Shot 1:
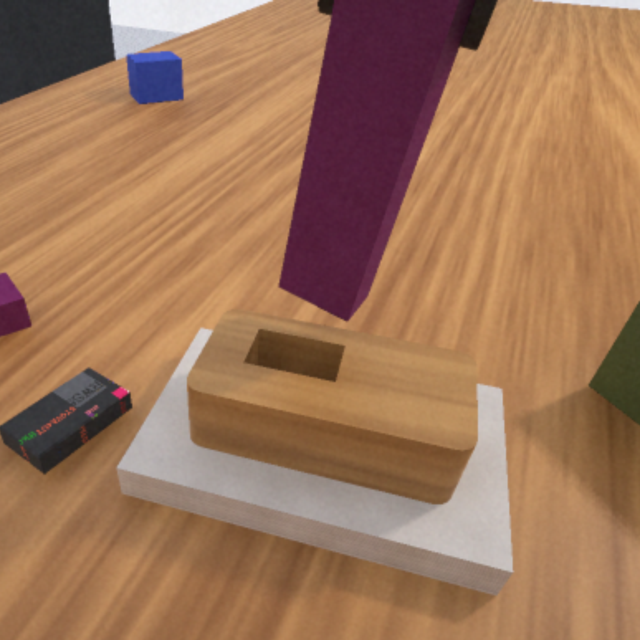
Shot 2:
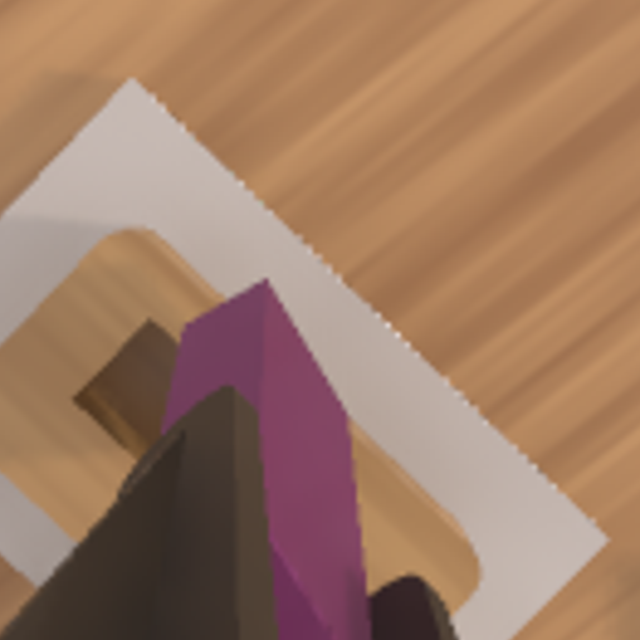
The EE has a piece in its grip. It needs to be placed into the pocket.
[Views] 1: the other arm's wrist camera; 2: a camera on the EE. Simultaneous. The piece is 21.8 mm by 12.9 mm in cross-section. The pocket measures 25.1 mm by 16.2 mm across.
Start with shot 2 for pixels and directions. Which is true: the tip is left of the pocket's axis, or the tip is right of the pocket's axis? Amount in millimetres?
right, 13 mm

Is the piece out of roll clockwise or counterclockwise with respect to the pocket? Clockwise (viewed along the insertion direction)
clockwise

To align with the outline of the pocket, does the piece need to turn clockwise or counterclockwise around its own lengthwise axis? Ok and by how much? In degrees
counterclockwise, 16 degrees

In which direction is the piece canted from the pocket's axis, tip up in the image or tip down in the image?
up

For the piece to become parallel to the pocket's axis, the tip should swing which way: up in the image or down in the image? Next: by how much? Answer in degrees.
down, 10 degrees

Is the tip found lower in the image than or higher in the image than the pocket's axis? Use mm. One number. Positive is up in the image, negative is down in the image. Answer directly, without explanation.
8

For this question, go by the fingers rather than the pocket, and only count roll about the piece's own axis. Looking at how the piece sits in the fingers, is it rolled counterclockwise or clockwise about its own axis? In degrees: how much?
clockwise, 13 degrees
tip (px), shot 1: [322, 292]
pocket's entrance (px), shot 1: [295, 353]
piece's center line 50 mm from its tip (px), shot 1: [374, 111]
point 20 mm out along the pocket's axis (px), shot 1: [302, 291]
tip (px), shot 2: [266, 368]
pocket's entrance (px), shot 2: [175, 419]
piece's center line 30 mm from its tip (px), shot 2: [264, 438]
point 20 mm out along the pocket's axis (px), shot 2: [167, 440]
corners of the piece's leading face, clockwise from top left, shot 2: [183, 324], [266, 277], [347, 412], [266, 457]
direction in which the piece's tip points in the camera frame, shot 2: [0.00, -0.30, 0.95]
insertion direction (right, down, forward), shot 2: [0.00, -0.13, 0.99]
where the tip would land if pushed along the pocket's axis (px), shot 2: [266, 360]
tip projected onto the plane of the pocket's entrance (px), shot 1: [318, 325]

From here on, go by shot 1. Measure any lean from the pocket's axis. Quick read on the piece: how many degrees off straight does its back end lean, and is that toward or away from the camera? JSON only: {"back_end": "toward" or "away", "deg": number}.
{"back_end": "toward", "deg": 8}
